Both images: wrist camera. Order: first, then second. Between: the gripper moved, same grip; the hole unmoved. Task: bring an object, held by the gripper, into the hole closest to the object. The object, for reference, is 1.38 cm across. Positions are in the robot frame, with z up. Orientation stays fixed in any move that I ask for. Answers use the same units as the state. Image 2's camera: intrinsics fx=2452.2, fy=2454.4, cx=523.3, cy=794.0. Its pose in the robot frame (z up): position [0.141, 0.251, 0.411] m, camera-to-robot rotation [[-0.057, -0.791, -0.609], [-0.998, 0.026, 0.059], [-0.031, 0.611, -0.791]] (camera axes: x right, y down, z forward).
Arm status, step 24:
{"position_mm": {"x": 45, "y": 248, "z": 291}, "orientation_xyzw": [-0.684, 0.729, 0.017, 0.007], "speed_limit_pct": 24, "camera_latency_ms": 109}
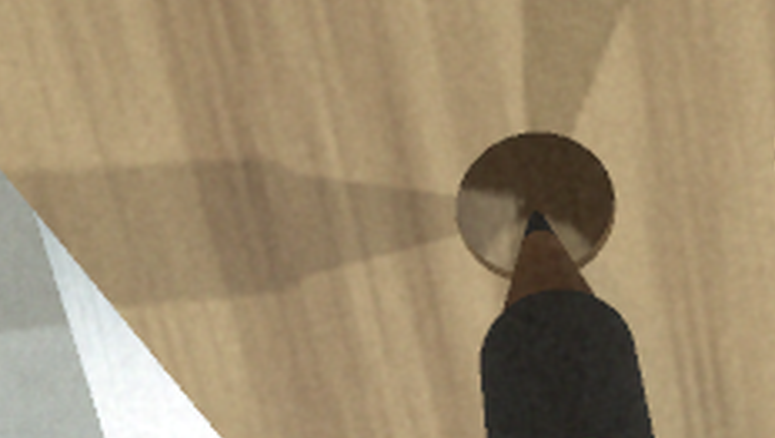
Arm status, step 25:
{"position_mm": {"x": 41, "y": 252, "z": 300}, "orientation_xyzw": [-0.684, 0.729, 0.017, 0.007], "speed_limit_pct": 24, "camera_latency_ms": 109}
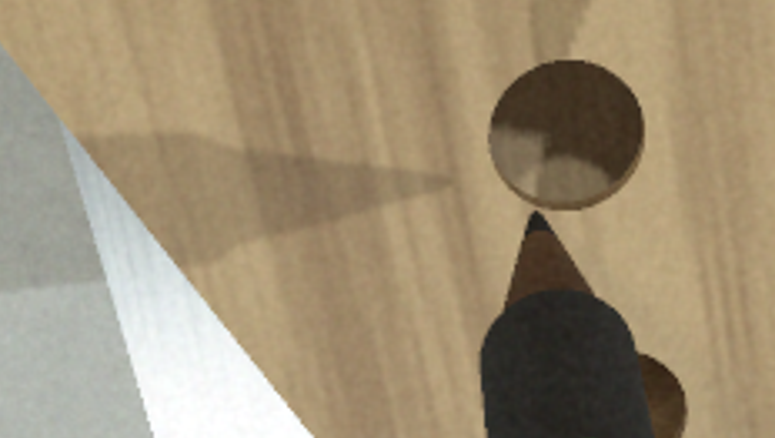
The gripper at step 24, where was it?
{"x": 45, "y": 248, "z": 291}

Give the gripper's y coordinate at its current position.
252 mm

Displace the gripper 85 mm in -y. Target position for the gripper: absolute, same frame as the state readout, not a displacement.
{"x": 41, "y": 167, "z": 300}
